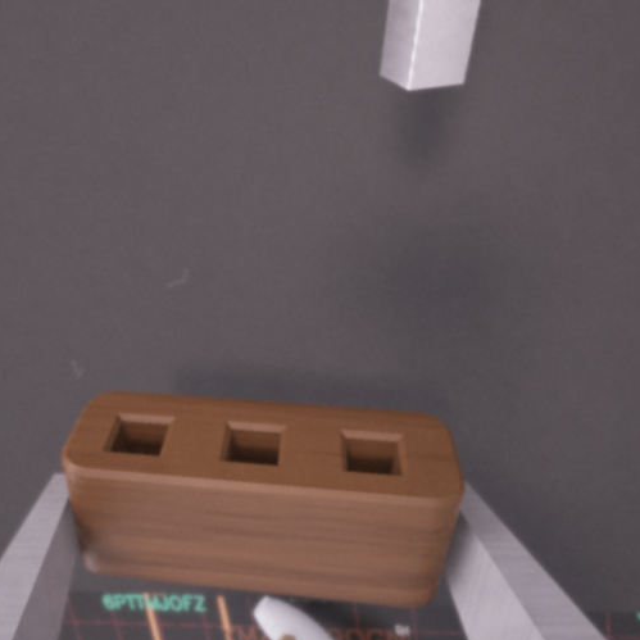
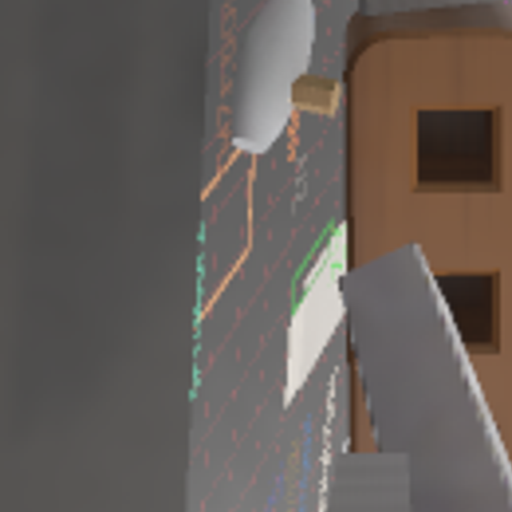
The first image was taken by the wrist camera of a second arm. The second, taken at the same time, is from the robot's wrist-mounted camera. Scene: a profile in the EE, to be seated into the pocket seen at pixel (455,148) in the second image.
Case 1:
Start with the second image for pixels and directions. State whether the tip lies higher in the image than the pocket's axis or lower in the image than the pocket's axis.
lower
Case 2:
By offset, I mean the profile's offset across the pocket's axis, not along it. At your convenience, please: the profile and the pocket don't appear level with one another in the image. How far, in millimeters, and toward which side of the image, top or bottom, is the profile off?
Toward the bottom, 1 mm
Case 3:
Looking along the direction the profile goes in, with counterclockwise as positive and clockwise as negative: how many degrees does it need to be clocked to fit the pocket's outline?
-24°
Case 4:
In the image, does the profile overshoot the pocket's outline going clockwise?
No.
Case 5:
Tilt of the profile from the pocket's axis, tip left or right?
left
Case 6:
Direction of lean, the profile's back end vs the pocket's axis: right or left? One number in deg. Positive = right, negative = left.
+4
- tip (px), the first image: [421, 78]
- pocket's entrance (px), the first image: [373, 452]
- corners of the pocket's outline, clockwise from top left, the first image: [346, 433], [398, 437], [403, 472], [347, 467]
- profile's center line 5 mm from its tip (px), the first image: [426, 44]
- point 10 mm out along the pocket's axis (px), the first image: [379, 414]
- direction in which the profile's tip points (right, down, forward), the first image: [0.03, 0.77, 0.63]
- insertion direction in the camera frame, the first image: [0.02, 0.82, 0.58]
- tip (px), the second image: [393, 297]
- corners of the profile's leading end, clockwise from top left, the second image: [335, 278], [415, 240], [451, 316], [372, 353]
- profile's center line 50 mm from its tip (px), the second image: [447, 466]
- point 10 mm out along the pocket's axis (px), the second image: [459, 164]
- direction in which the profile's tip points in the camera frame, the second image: [-0.08, -0.27, 0.96]
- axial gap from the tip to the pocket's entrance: 70 mm
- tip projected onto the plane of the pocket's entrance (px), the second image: [382, 153]
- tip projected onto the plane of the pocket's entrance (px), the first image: [368, 420]
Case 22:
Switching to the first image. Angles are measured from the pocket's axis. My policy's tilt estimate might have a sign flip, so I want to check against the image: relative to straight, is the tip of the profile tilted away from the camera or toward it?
The tip is tilted away from the camera.
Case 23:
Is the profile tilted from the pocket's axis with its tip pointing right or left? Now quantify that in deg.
left, 1°
